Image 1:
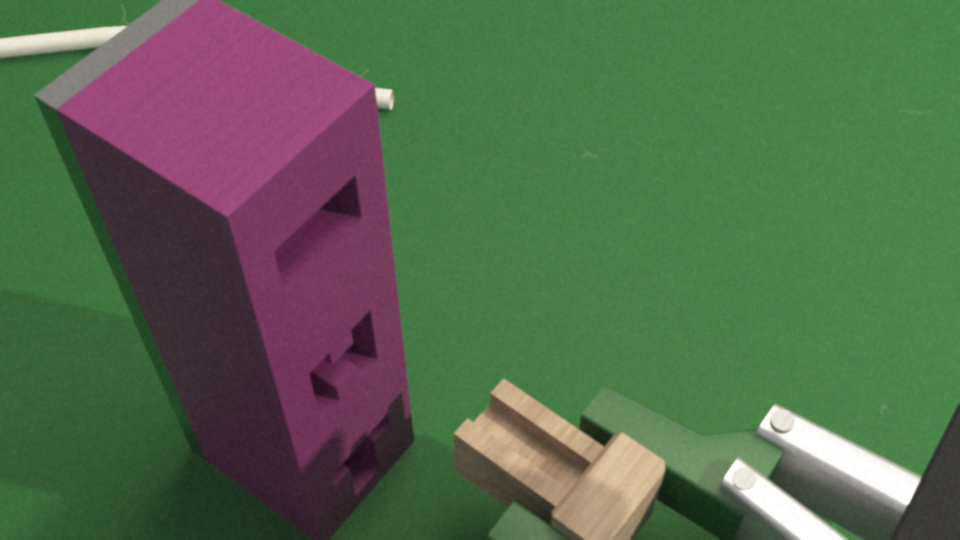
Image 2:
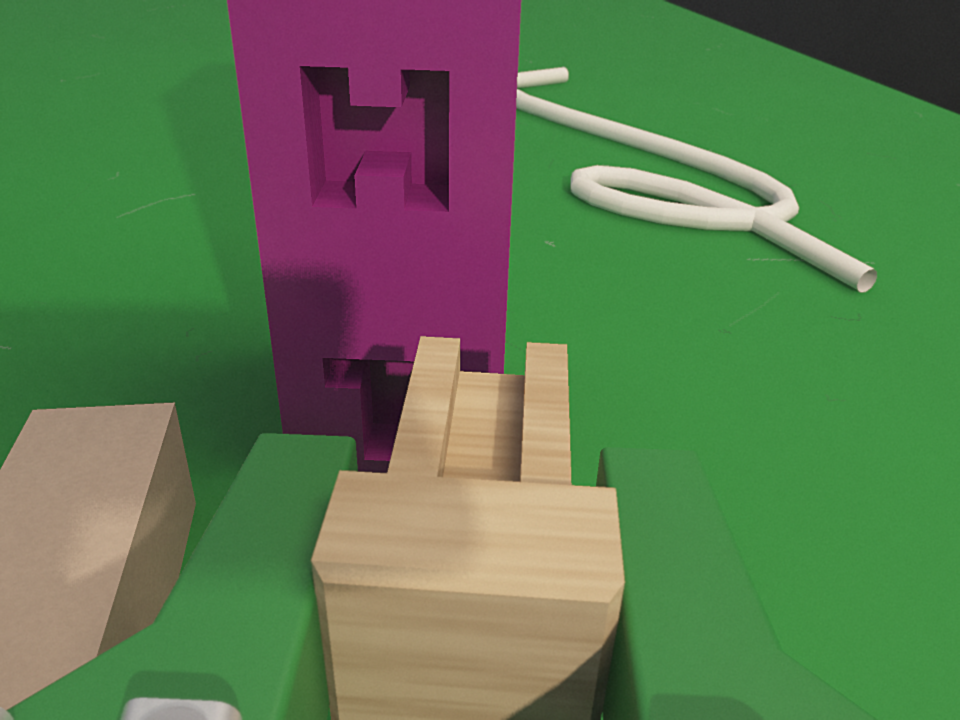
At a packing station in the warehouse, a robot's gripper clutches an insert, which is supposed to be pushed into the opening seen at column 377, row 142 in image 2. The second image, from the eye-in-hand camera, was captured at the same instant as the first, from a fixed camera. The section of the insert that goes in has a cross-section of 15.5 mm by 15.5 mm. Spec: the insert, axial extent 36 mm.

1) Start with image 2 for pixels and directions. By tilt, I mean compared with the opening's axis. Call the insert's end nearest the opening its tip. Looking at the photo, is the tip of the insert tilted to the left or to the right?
To the right.

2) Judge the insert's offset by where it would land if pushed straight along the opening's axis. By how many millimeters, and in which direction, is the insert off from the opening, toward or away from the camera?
19.5 mm away from the camera

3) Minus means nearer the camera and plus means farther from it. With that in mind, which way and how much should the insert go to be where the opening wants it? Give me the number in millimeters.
-19.5 mm

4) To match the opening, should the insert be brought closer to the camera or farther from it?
Closer

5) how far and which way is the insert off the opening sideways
18.0 mm right

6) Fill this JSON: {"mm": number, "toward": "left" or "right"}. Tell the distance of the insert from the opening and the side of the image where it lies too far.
{"mm": 18.0, "toward": "right"}

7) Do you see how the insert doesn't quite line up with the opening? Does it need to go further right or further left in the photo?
It needs to go further left.
